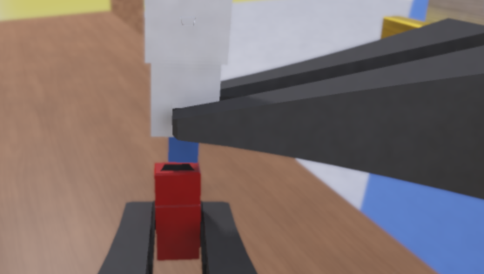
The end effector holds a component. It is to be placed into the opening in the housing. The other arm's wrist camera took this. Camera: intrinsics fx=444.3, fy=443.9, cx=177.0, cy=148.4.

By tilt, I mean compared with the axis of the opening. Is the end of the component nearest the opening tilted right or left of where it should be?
left
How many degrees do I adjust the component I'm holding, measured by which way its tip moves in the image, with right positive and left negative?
1.8°
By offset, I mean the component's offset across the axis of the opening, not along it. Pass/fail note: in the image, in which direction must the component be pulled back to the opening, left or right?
Left
